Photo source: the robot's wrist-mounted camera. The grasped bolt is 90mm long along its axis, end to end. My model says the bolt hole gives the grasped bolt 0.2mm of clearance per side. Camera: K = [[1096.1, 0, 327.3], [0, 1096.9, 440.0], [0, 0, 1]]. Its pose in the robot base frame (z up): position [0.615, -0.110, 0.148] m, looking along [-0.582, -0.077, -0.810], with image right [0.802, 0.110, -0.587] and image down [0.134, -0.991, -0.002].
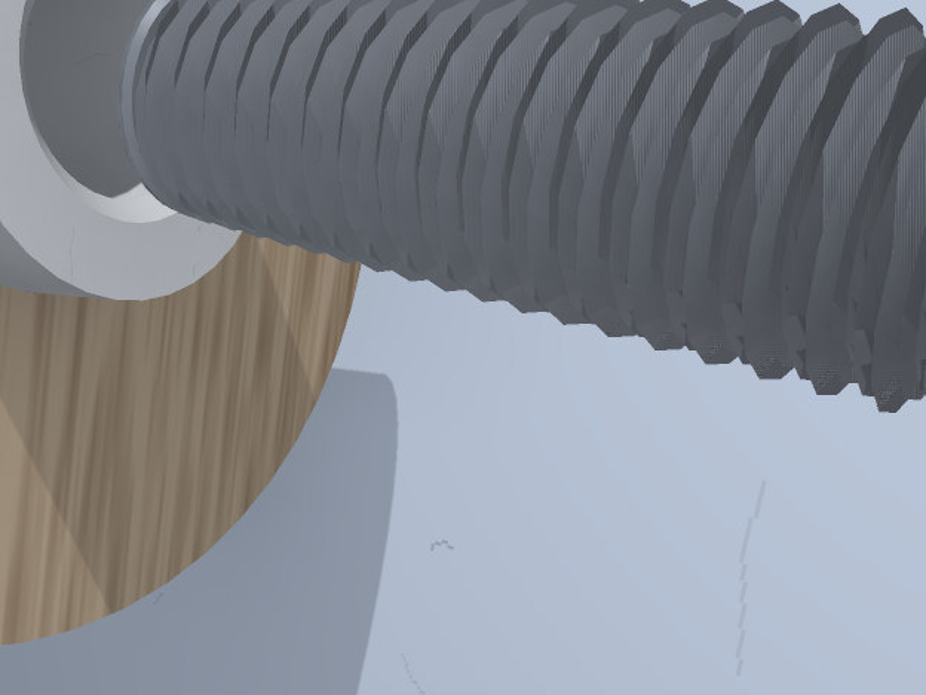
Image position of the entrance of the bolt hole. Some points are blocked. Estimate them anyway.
(136, 77)
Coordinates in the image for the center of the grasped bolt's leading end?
(208, 97)
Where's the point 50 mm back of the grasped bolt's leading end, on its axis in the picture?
(828, 204)
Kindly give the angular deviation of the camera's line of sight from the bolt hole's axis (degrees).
44°
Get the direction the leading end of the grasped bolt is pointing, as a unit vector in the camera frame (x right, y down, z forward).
[-0.73, -0.31, 0.61]
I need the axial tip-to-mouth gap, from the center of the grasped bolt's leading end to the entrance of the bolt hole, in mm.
8.2 mm
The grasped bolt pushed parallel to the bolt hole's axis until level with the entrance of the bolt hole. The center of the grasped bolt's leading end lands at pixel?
(137, 101)
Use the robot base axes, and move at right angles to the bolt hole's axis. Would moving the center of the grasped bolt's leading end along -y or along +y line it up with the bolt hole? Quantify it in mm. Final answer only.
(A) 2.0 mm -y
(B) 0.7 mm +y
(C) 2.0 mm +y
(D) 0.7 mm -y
C
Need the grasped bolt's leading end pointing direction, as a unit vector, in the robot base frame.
[-0.98, 0.18, -0.06]
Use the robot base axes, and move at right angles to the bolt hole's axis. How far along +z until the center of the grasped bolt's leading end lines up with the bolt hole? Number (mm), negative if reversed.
0.4
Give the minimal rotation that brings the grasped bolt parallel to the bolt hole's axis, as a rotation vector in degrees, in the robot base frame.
[0, 3, 10]
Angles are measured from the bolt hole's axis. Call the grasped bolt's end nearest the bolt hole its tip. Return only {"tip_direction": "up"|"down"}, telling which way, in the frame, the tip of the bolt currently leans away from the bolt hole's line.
{"tip_direction": "up"}
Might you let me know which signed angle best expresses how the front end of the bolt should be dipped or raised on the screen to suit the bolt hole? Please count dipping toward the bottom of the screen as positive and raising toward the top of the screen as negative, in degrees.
+9°
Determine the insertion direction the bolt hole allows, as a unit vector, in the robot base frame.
[-1.00, 0.00, 0.00]
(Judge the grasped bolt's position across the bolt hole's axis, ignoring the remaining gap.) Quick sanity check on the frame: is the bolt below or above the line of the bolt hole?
Below
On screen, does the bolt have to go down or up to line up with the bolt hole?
Up
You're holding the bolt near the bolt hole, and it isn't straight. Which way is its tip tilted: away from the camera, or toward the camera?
away
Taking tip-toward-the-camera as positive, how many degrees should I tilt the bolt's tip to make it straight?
6 degrees
